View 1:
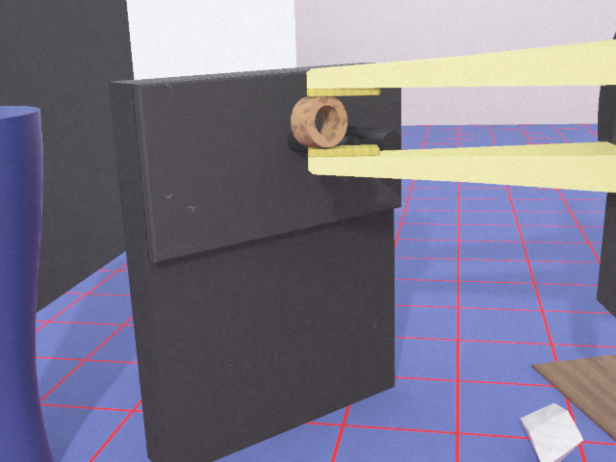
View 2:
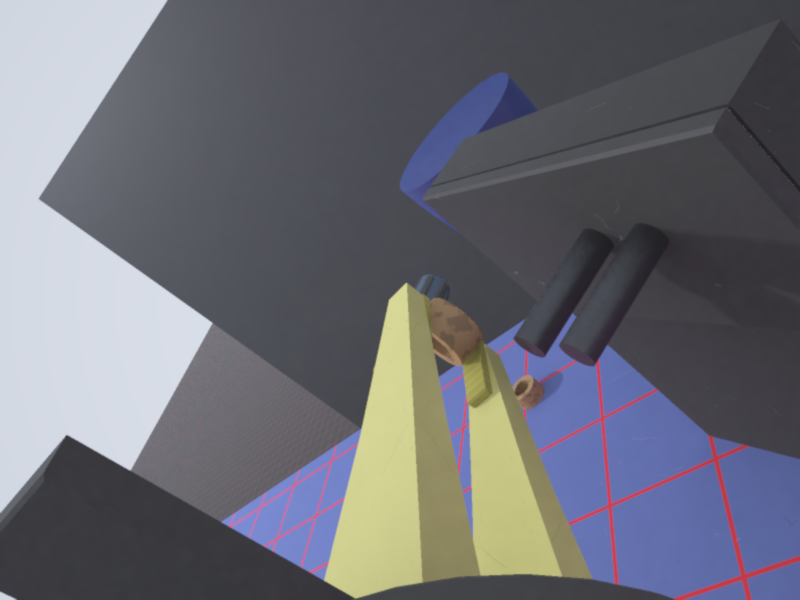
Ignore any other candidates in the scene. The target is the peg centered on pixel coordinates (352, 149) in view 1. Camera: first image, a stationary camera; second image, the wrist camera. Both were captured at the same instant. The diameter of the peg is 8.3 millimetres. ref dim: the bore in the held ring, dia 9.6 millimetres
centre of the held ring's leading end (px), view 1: (310, 121)
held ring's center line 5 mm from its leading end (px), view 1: (320, 121)
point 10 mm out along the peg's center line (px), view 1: (372, 152)
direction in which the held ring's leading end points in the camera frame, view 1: [-0.59, -0.10, 0.80]
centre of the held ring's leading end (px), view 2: (457, 318)
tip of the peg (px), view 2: (529, 347)
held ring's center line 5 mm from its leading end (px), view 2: (445, 333)
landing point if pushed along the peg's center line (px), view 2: (459, 315)
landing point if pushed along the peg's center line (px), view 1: (308, 121)
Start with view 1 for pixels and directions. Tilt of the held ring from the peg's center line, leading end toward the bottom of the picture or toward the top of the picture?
down
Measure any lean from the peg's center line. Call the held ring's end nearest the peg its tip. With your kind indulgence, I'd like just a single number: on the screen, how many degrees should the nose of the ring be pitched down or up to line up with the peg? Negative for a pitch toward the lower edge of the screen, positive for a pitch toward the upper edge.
+6°
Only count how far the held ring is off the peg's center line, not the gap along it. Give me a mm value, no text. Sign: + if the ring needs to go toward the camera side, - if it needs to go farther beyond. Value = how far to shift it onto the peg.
-20
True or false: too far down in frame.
False
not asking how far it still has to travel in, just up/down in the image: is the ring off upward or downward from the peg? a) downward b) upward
b
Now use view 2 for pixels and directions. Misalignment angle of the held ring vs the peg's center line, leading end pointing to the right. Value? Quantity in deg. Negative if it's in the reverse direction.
5
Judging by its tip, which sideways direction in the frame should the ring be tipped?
Left
